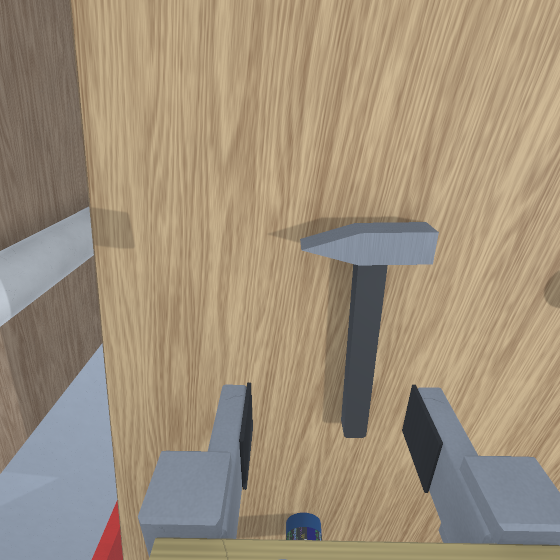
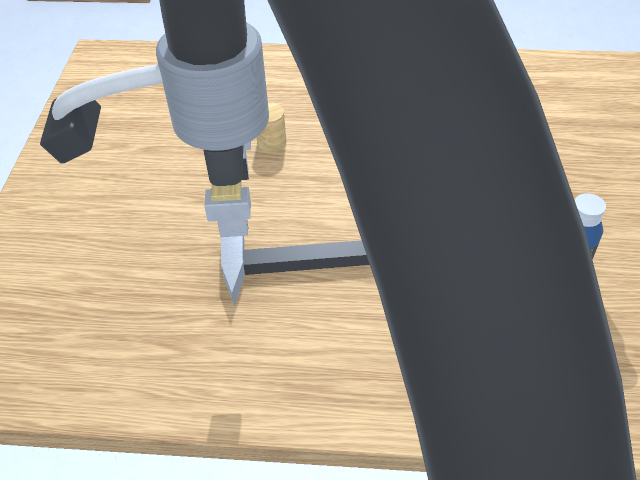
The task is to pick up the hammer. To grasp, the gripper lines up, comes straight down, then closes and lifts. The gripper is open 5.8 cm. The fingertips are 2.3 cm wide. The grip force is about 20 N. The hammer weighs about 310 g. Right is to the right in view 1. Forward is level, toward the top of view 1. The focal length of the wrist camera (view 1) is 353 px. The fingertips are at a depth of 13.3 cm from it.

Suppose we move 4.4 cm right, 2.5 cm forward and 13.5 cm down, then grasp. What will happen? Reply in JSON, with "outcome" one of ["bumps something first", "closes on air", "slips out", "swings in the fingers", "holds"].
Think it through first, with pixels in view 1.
Open fingertips: [331, 230] and [415, 230]
Their height above the table: 0.6 cm
Way in: a finger hits the hammer at [332, 254].
Answer: {"outcome": "bumps something first"}

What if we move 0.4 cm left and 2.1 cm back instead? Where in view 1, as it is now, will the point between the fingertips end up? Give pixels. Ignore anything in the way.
[316, 445]

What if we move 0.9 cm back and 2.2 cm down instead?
[322, 384]

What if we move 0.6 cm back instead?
[328, 419]

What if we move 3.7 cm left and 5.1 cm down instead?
[246, 329]

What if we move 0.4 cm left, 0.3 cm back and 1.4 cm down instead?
[314, 387]

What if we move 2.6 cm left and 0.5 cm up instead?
[258, 416]
